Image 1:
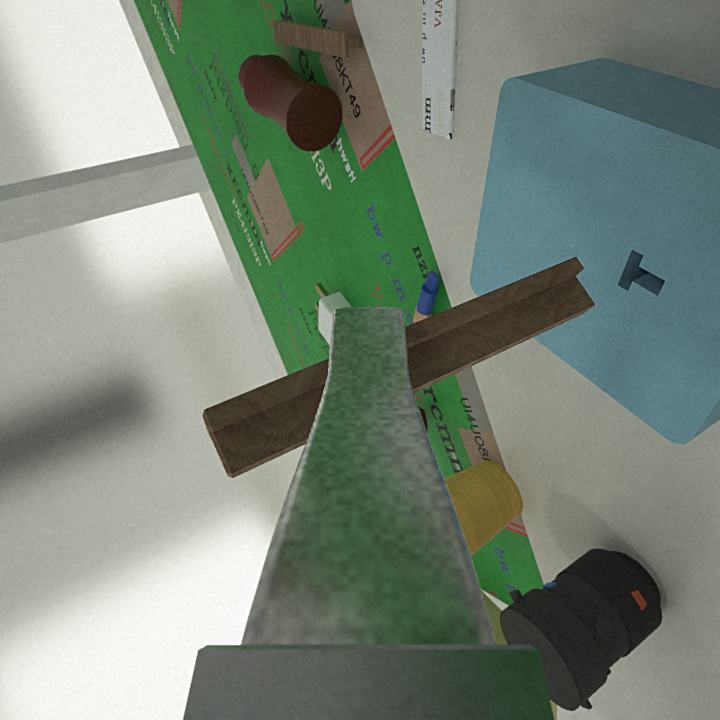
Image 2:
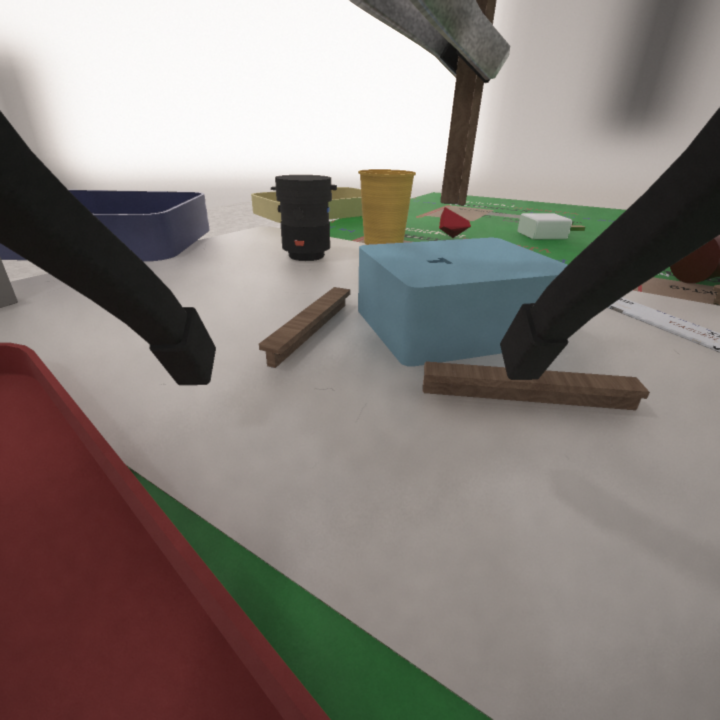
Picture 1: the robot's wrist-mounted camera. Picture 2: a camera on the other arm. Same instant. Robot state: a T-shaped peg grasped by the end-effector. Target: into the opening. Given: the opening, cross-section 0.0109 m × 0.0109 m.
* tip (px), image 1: (577, 288)
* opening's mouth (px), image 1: (642, 277)
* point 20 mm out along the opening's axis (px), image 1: (589, 303)
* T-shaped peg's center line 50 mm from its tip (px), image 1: (387, 372)
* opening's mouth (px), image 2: (438, 261)
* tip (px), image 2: (452, 203)
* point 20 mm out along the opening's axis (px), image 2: (442, 219)
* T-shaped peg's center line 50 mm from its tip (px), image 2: (471, 68)
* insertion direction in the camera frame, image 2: [-0.02, 0.88, 0.48]
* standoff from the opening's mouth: 28.1 mm
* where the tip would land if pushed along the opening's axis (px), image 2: (444, 265)
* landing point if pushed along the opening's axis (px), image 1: (657, 251)

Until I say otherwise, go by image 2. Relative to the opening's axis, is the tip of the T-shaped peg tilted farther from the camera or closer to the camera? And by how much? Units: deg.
closer, 1.9°

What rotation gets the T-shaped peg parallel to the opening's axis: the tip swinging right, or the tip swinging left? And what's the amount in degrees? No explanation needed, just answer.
right, 1.2°

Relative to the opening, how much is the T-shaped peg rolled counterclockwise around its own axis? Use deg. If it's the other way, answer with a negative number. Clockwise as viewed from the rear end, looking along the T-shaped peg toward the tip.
-26.5

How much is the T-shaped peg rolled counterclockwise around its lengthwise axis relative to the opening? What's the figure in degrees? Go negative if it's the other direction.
-26.5

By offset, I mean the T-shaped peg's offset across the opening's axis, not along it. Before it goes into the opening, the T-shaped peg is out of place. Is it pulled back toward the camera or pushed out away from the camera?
Pulled back

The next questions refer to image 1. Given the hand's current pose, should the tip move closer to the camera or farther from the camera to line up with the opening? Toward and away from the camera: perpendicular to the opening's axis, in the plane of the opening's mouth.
farther
